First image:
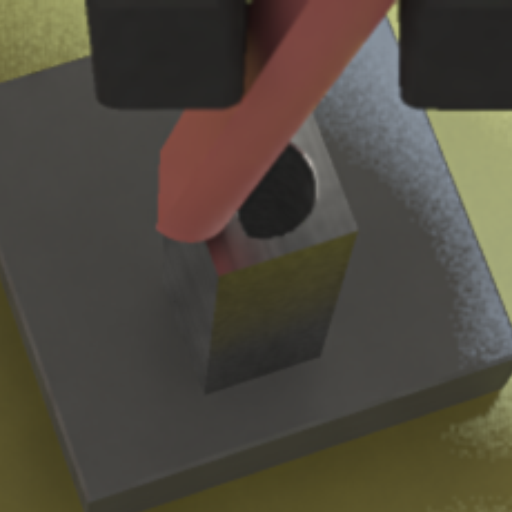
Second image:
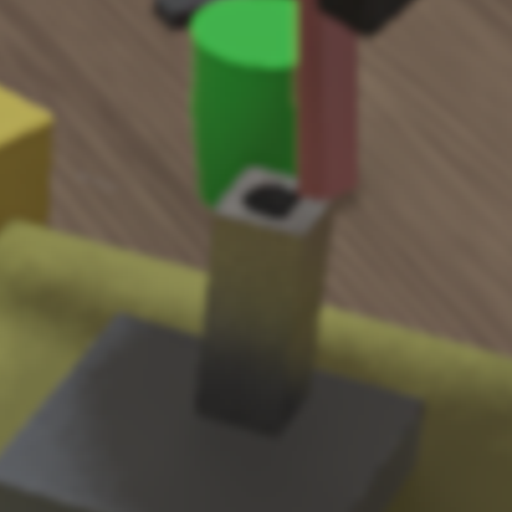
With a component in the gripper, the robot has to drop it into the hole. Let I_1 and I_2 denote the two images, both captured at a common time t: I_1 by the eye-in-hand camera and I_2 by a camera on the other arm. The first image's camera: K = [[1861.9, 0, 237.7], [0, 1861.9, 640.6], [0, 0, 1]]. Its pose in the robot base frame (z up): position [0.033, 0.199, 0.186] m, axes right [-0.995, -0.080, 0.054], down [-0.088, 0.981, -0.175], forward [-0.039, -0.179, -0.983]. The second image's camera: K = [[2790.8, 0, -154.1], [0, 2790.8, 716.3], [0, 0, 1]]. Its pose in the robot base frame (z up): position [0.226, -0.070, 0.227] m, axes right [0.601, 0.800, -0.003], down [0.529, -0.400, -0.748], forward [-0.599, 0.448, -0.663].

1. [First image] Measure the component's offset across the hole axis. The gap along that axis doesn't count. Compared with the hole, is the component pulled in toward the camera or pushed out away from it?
Pulled in
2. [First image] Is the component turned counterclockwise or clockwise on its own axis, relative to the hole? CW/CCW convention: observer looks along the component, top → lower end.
clockwise
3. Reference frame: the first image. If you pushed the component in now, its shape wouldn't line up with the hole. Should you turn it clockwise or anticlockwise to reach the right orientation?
Turn it anticlockwise.
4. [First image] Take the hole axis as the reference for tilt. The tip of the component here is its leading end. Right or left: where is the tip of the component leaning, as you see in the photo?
left
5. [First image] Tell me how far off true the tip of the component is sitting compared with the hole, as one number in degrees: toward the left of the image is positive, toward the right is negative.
12°
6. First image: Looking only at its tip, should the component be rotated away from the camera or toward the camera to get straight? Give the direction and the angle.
Toward the camera, 2°
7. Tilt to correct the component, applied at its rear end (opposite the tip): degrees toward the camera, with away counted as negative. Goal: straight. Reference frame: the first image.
-2°
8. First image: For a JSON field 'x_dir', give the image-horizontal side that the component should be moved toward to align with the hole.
right
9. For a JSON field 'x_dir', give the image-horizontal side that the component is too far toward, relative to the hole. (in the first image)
left
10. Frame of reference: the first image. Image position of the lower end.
(185, 195)
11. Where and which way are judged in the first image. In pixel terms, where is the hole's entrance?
(262, 186)
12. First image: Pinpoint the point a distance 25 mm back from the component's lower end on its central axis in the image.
(282, 50)
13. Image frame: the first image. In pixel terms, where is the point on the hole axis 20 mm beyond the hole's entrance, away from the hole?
(284, 56)
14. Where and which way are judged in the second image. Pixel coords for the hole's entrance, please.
(275, 200)
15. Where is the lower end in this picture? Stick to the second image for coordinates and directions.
(328, 191)
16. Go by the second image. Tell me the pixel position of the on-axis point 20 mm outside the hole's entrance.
(293, 45)
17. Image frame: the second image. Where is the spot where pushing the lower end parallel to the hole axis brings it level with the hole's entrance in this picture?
(325, 213)
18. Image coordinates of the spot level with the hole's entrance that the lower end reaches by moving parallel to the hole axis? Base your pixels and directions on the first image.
(184, 211)
